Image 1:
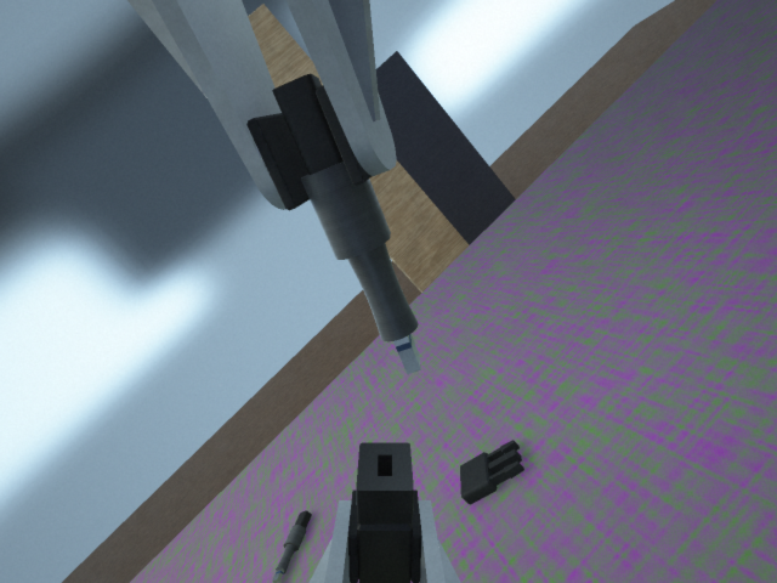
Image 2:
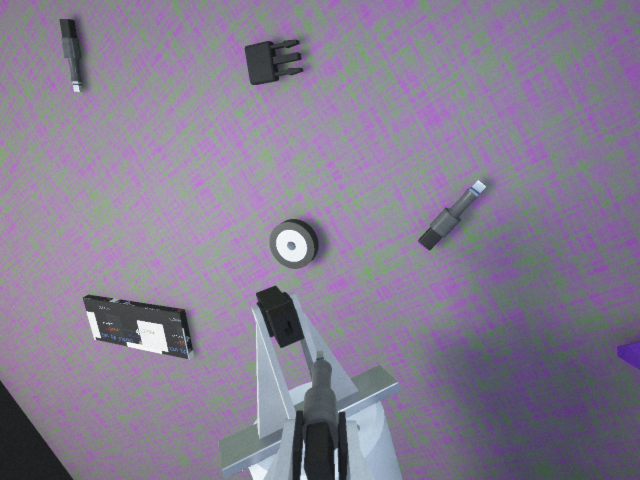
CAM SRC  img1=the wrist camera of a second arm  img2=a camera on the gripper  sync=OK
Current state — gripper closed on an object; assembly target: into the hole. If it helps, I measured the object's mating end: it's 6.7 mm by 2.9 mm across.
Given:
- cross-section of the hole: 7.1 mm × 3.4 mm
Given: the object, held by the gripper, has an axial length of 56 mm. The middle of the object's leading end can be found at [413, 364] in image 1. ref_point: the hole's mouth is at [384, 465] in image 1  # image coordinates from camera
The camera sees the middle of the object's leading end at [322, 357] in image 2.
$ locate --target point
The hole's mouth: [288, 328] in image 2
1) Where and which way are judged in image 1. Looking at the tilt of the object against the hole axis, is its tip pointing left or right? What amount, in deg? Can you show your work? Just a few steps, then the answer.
Tip at [413, 364]
50 mm back along its center line: [312, 121]
If it were straight, that would be at [420, 100]
The difference has a component of 107.8 px left
At about 5.88 px/mm, that's 107.8 / 5.88 = 18.3 mm
Its back end leans asin(18.3 / 50) = 21° that way, so its tip points right
So: Right, 21°
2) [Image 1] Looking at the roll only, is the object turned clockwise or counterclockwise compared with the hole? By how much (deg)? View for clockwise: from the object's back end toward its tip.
Clockwise, 1°
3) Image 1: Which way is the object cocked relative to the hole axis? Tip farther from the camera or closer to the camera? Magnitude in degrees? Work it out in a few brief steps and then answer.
If it were straight, the object would be seen about 62° from end-on
It's seen about 62° from end-on
Its back end leans 62 - 62 = 0°
So: 0°
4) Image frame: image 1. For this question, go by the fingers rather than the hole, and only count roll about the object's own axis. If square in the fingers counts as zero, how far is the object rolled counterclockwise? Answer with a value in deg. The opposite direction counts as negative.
14
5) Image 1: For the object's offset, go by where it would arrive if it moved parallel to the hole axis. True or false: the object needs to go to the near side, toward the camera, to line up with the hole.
False
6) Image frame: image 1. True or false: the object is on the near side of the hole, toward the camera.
True
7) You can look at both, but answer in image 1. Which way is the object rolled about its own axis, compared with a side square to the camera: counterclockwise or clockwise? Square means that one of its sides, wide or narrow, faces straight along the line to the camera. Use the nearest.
Clockwise
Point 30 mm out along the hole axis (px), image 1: [385, 348]
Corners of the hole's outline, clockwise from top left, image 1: [377, 454], [392, 454], [392, 475], [377, 475]
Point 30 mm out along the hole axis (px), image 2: [308, 357]
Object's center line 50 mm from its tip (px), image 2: [320, 457]
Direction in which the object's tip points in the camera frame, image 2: [0.02, -0.28, 0.96]
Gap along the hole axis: 28.1 mm
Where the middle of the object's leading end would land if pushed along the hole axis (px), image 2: [301, 330]
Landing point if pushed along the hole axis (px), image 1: [411, 476]
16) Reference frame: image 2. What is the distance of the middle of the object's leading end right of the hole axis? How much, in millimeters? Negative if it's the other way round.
6.6
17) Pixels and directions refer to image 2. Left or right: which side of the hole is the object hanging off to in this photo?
right
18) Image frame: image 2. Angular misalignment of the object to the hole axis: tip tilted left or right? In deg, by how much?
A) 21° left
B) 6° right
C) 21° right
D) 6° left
C
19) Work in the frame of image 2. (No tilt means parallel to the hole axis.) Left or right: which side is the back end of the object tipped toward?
Left
